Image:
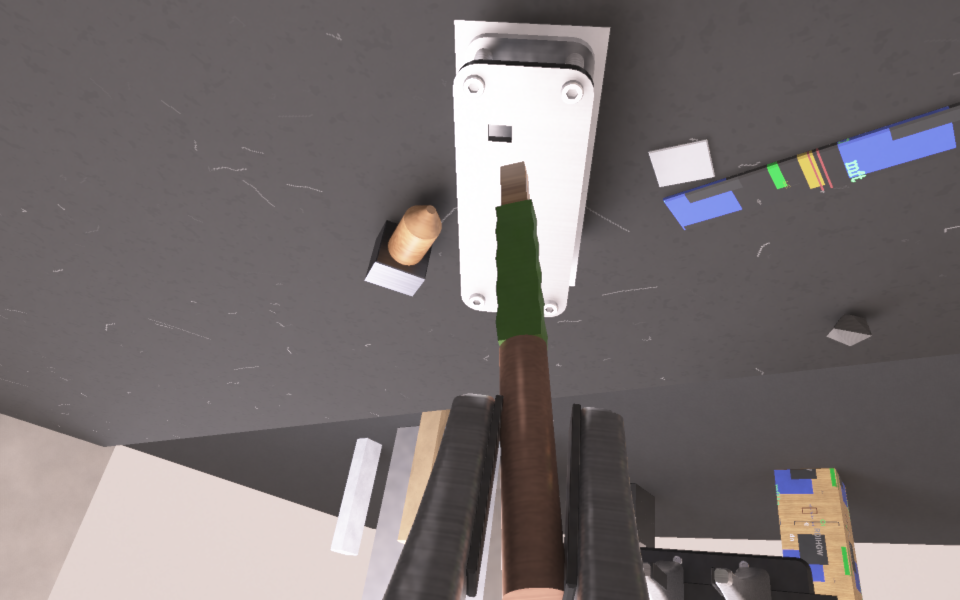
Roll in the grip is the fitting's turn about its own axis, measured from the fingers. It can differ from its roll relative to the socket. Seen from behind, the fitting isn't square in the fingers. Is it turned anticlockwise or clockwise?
anticlockwise
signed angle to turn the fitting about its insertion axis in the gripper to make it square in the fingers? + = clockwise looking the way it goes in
+15°
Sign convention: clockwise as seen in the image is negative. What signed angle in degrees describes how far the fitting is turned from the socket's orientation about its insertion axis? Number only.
15
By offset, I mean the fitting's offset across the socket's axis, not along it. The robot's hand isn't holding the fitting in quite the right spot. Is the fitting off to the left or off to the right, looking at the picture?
It's off to the right.
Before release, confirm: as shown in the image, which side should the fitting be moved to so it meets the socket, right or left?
Left
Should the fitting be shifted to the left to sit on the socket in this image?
Yes
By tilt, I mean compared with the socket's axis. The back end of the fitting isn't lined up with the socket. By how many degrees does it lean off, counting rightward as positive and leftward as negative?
+7°
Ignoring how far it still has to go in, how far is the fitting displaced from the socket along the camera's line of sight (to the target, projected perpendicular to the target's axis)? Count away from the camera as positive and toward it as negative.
-4.6 mm
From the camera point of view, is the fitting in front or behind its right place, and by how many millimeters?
In front, 4.6 mm
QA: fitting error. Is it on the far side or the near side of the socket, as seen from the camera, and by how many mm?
Near side, 4.6 mm
